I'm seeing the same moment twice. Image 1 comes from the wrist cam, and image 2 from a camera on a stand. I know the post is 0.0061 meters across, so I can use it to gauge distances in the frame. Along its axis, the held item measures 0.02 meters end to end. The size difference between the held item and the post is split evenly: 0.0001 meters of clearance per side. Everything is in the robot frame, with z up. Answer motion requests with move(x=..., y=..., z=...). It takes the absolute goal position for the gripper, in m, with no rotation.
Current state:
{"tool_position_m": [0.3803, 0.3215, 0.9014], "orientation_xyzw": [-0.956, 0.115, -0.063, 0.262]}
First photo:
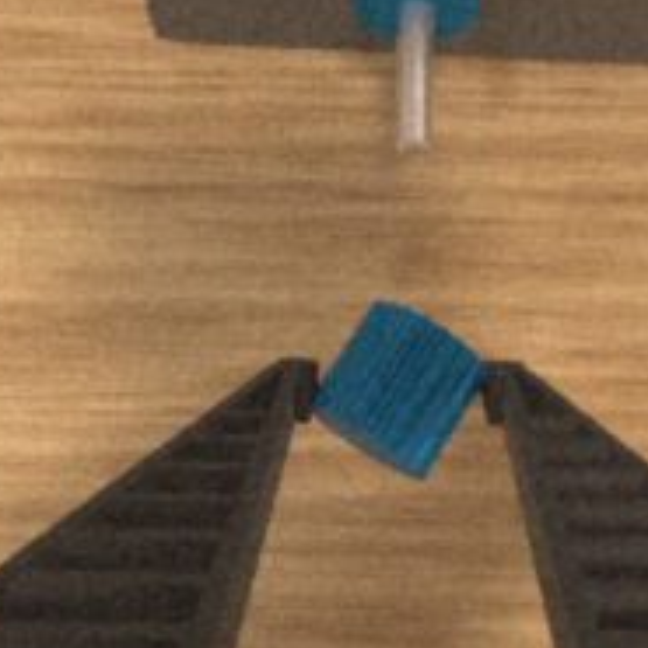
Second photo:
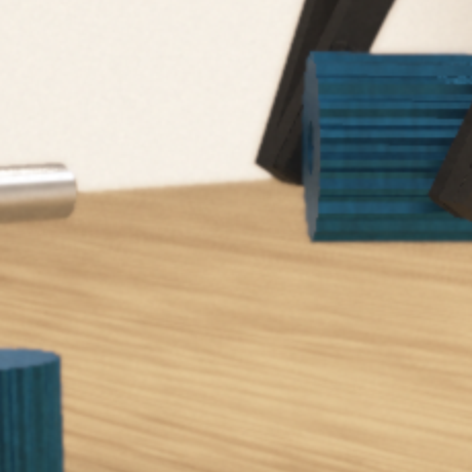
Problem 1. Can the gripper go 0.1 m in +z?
move(x=0.3803, y=0.3215, z=1.0014)
